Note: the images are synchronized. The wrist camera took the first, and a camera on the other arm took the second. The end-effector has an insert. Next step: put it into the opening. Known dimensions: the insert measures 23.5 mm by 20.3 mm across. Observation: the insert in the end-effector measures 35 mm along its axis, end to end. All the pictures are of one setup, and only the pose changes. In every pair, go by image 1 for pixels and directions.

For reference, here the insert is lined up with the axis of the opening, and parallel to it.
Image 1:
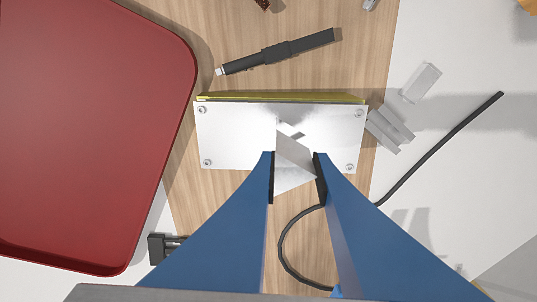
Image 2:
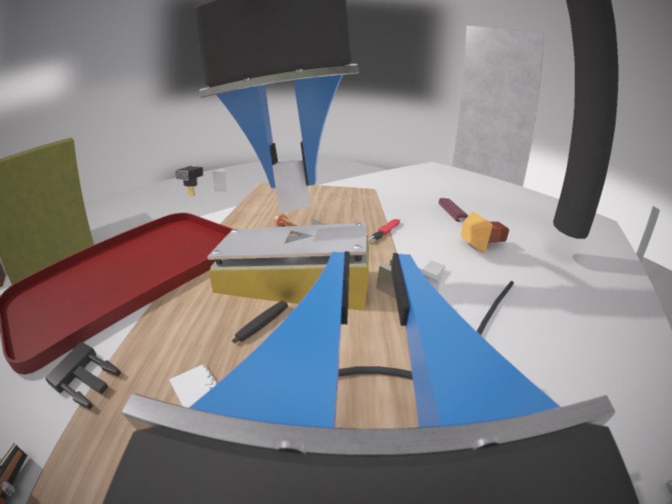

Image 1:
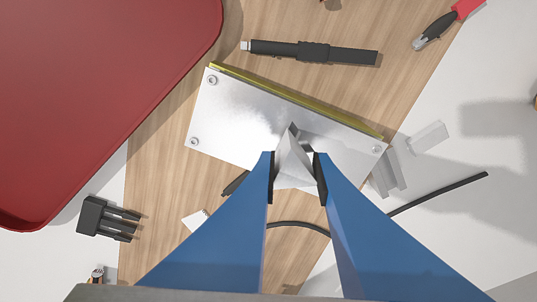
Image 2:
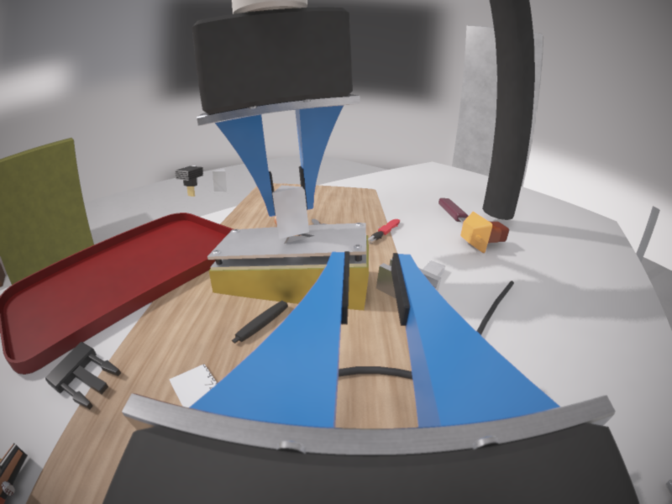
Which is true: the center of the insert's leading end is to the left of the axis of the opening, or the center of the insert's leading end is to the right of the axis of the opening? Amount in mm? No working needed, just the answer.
3.6 mm left
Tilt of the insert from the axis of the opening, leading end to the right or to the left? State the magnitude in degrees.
1 degree left
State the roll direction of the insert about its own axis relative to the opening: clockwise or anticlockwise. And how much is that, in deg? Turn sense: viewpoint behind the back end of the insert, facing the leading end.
1 degree clockwise
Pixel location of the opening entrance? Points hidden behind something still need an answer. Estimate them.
(294,143)
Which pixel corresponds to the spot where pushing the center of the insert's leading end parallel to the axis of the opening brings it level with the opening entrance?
(288,145)
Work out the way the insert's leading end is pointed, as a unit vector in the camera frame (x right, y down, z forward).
[0.03, -0.36, 0.93]

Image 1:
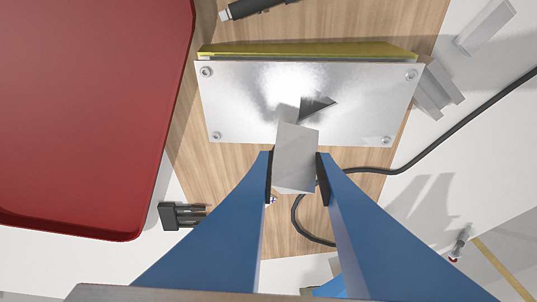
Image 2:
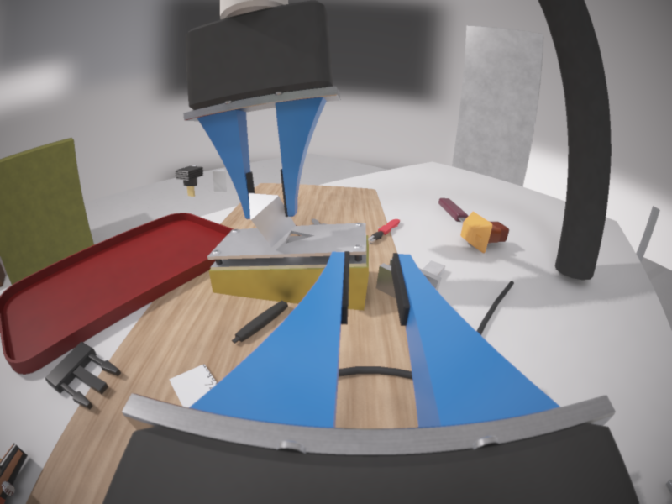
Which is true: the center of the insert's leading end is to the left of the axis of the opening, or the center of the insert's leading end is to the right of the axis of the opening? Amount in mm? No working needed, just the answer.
12.4 mm left
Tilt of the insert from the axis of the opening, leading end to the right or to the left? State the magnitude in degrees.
13 degrees right
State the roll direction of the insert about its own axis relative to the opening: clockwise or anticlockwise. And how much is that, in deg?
13 degrees anticlockwise
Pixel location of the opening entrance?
(312,103)
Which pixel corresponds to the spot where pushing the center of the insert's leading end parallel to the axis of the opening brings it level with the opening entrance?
(294,121)
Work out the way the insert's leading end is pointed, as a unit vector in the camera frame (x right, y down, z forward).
[0.14, -0.93, 0.33]

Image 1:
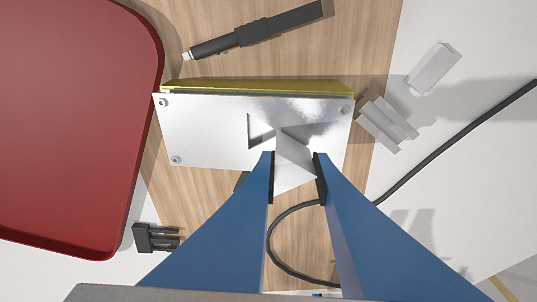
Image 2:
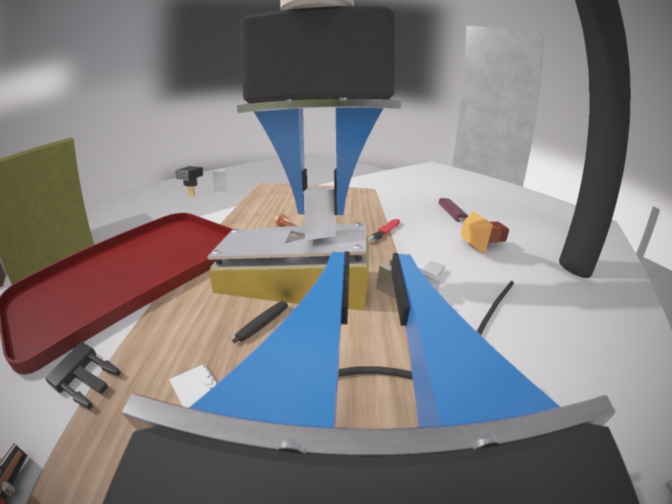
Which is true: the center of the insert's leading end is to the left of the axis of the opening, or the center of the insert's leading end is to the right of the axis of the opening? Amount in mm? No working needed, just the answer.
18.9 mm right
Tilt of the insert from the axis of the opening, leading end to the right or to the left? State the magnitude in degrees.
3 degrees left
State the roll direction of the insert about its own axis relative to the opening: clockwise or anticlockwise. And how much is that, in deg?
0 degrees
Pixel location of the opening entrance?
(258,132)
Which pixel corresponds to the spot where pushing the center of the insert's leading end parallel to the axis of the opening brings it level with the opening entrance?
(287,145)
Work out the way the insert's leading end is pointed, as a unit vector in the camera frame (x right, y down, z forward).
[0.05, -0.39, 0.92]
